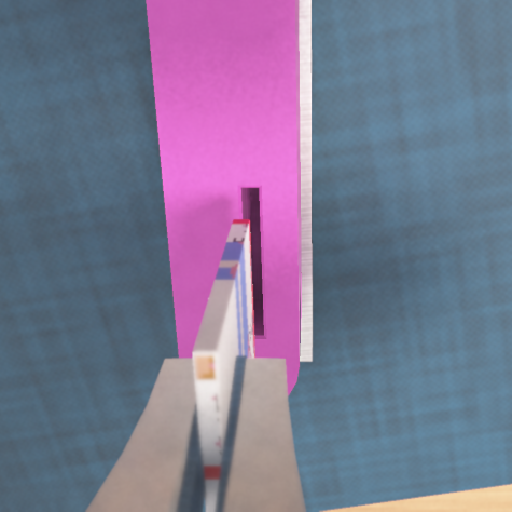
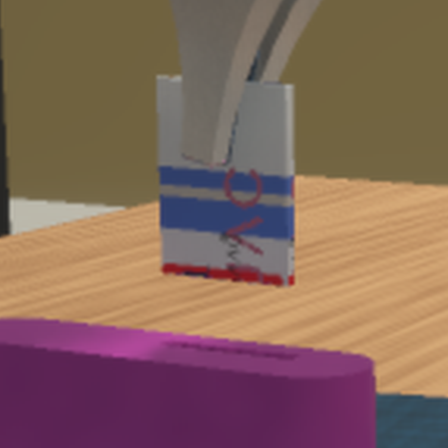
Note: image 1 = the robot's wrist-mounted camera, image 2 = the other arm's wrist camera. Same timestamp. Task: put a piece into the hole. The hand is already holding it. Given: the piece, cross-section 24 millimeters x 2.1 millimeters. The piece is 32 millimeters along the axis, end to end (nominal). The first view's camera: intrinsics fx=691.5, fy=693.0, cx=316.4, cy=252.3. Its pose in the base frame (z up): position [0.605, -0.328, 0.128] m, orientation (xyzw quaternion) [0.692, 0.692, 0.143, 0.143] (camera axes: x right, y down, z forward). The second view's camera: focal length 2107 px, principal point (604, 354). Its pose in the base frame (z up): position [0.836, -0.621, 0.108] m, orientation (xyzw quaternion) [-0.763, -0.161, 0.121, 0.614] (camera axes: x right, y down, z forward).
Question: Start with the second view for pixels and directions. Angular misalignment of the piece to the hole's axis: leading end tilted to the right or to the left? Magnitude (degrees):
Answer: 0°
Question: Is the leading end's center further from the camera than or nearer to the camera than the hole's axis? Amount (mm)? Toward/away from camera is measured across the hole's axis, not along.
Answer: 0 mm
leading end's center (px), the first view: (245, 301)
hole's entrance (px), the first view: (252, 266)
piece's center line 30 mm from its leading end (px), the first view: (215, 449)
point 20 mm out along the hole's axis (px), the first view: (239, 332)
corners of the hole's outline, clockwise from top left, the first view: (240, 188), (258, 188), (263, 336), (247, 336)
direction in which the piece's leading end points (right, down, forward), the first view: [0.00, -0.41, 0.91]
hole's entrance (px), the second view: (229, 349)
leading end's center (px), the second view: (227, 279)
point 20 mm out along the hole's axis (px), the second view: (226, 228)
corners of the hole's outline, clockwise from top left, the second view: (161, 344), (170, 341), (298, 355), (290, 358)
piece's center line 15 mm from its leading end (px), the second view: (225, 187)
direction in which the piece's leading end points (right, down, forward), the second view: [-0.02, 0.98, 0.22]
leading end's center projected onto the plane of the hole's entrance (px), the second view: (229, 349)
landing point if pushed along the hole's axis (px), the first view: (252, 266)
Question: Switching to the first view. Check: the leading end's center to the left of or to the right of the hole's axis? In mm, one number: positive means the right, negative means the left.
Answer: 0
